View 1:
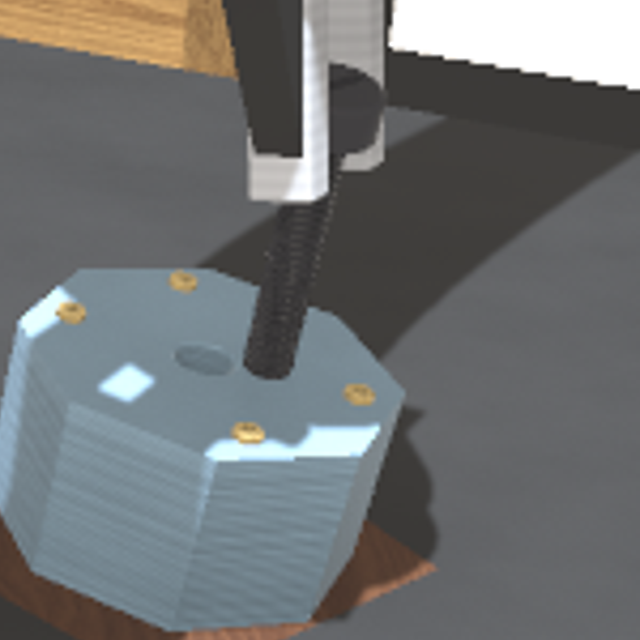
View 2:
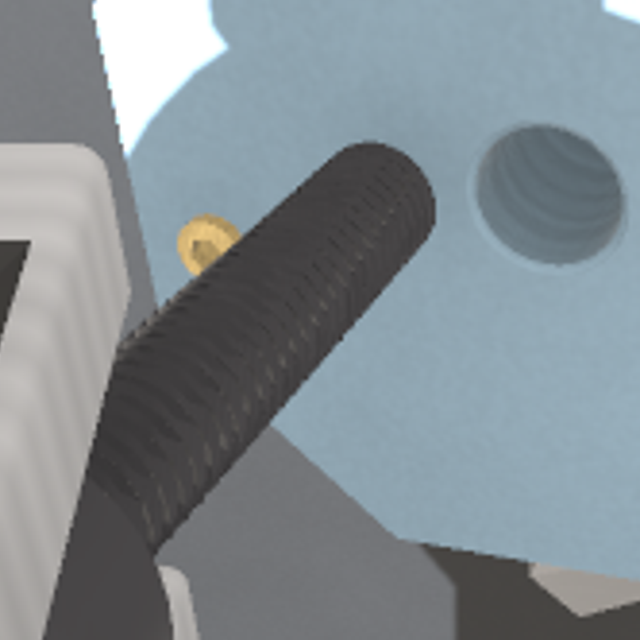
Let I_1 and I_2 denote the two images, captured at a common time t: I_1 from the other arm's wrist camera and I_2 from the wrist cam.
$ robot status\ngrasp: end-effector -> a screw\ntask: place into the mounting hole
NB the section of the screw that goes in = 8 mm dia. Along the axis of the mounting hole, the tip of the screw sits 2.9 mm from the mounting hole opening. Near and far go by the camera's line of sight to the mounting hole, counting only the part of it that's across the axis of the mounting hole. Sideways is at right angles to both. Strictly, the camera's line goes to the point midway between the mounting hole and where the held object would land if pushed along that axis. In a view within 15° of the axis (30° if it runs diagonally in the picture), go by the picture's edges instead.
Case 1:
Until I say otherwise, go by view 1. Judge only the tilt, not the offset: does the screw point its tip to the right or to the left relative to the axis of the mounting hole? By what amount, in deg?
right, 2 degrees

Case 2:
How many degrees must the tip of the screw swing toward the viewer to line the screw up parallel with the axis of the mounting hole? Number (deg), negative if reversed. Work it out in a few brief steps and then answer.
If it were straight, the screw would be seen about 62° from end-on
It's seen about 55° from end-on
Its rear end leans 62 - 55 = 7° toward the viewer, so its tip points away from the viewer
So: 7

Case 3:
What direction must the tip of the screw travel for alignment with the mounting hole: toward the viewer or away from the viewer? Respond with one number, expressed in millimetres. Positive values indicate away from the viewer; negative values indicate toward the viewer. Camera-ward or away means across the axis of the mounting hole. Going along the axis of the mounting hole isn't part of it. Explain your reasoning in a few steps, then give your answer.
View 1: tip at (267, 366), mounting hole at (205, 358)
View 2: tip at (378, 200), mounting hole at (545, 202)
Let g be the gap along the axis, d the offset away from view 1's camera, and s the offset to the right in view 1
s ≈ 9.7 mm
In view 1 it looks 1.2 mm out along the axis: 0.88 g + 0.47 d - 0.01 s = 1.2
In view 2 it looks -9.1 mm across the axis (right is positive): 0.66 d - 0.75 s = -9.1
Solving: g = 3.0 mm, d = -2.8 mm
So: 2.8

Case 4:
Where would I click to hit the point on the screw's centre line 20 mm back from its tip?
(292, 258)

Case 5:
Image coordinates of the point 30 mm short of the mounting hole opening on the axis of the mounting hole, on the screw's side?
(250, 187)

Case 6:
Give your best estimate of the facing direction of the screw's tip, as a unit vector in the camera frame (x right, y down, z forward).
[-0.11, 0.78, 0.62]

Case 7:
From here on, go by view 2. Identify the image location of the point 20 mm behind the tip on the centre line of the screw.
(241, 338)

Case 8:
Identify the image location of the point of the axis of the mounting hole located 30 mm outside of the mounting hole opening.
(375, 499)

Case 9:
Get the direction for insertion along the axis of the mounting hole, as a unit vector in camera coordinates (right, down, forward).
[0.31, -0.62, 0.72]

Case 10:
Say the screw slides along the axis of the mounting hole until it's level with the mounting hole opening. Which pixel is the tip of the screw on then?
(394, 179)

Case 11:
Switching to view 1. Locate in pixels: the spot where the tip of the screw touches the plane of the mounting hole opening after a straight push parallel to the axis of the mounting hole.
(262, 382)
